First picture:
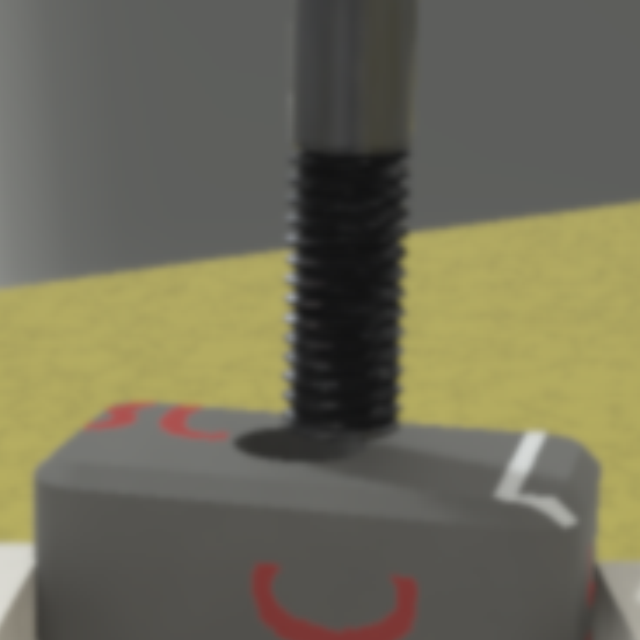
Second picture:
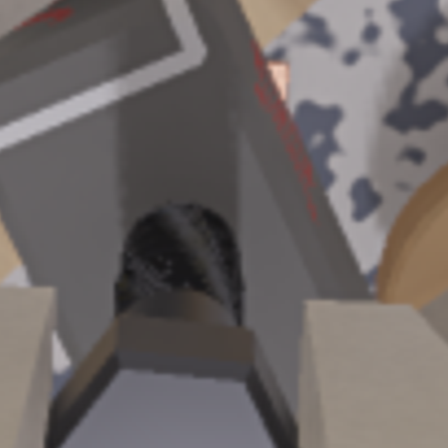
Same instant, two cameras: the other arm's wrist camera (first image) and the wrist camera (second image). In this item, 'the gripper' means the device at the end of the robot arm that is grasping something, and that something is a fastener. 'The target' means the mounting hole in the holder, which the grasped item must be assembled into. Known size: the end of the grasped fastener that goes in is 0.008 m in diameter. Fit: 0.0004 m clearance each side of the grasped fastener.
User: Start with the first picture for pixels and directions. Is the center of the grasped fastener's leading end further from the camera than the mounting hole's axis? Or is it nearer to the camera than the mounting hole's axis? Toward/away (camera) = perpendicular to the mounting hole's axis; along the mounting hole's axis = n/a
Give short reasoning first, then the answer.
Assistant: The first picture: tip at (341, 426), mounting hole at (299, 444)
The second picture: tip at (181, 256), mounting hole at (180, 297)
Let g be the gap along the axis, d the offset away from the first picture's camera, and s the offset to the right in the first picture
s ≈ 2.7 mm
In the first picture it looks 1.2 mm out along the axis: 0.96 g + 0.27 d = 1.2
In the second picture it looks 0.0 mm across the axis (right is positive): -0.78 d - 0.62 s = 0.0
Solving: g = 1.9 mm, d = -2.1 mm
=> Nearer
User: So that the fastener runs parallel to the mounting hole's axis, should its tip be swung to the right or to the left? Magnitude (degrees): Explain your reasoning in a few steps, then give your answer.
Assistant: Tip at (341, 426)
20 mm back along its center line: (351, 117)
If it were straight, that would be at (349, 117)
The difference has a component of 1.2 px to the right
At about 16.06 px/mm, that's 1.2 / 16.06 = 0.1 mm
Its back end leans asin(0.1 / 20) = 0° that way
=> 0°
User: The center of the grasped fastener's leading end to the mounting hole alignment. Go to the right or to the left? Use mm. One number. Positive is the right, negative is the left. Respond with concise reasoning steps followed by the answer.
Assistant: Tip at (341, 426), mounting hole at (299, 444)
Gap along the axis ≈ 1.9 mm
Pushed straight in, it lands at (340, 453)
Its miss has a component of 41.3 px to the right
Scale that way ≈ 15.26 px/mm
Offset = 41.3 / 15.26 = 2.7 mm
=> -2.7
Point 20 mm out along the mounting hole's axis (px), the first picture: (306, 141)
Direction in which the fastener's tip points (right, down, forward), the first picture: [-0.02, 0.96, 0.28]
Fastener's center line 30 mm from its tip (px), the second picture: (173, 419)
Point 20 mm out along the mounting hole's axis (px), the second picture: (175, 404)
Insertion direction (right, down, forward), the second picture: [0.04, -0.25, 0.97]
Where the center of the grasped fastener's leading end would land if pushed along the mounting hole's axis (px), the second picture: (181, 248)
